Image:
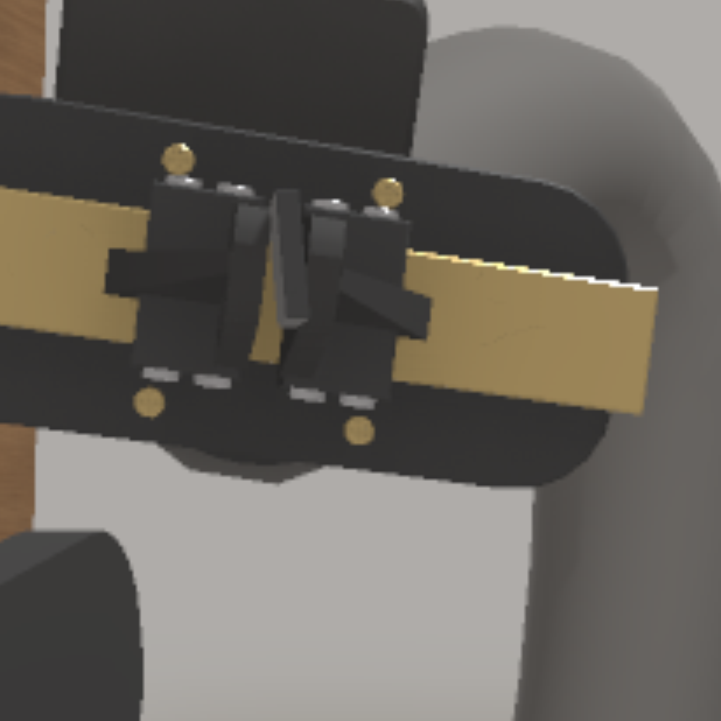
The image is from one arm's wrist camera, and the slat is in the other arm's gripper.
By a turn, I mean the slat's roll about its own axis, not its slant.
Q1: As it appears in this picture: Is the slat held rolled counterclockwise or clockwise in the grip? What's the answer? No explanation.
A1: Counterclockwise
